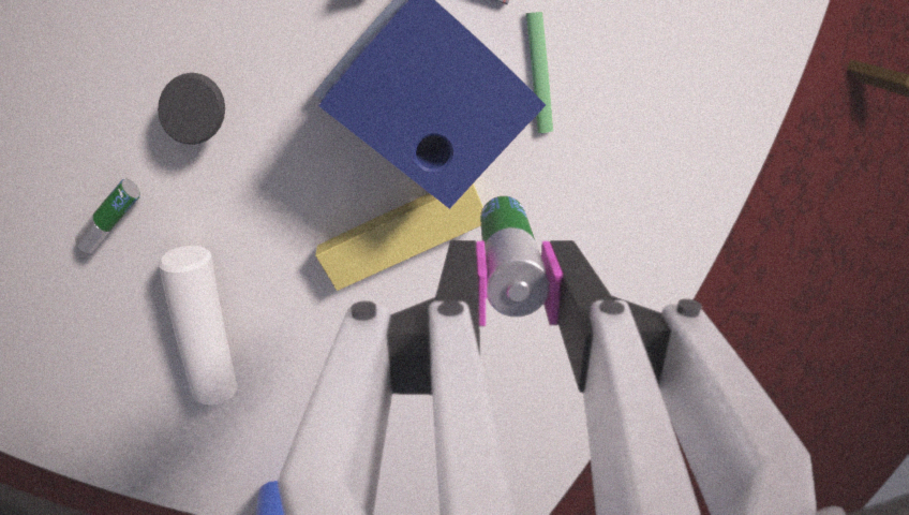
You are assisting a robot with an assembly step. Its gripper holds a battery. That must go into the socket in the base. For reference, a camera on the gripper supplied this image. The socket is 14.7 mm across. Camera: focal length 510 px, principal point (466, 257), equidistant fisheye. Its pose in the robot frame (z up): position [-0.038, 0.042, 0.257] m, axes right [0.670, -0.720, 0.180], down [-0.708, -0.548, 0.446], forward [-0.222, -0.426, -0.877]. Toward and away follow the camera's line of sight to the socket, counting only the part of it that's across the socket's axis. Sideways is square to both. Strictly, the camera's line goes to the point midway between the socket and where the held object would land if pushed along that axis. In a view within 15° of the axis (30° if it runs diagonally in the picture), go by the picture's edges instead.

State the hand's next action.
Swing the battery's rear end 7° to the right and 8° away from the viewer, pivoting on its leading end. Move the battery 1.04 cm to the left and 0.98 cm toward the viewer. Then push it straight in.
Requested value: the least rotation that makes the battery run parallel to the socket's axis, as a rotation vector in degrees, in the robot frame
[10, 4, 0]
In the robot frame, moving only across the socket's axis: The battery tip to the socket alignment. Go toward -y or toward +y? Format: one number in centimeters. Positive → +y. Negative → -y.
+1.27
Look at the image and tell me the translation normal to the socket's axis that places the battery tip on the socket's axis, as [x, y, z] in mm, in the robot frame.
[-6.5, 12.7, 0.0]
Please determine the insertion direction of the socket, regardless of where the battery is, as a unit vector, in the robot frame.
[0.00, 0.00, -1.00]
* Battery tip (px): (503, 217)
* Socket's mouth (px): (433, 152)
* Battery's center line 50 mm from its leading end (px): (517, 290)
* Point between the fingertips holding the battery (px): (512, 264)
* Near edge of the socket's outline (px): (425, 138)
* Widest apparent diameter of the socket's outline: 35 px
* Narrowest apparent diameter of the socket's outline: 33 px
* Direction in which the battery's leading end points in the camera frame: [0.00, -0.39, 0.92]
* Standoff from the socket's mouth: 6.56 cm
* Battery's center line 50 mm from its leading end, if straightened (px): (556, 300)
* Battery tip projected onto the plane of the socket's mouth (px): (465, 160)
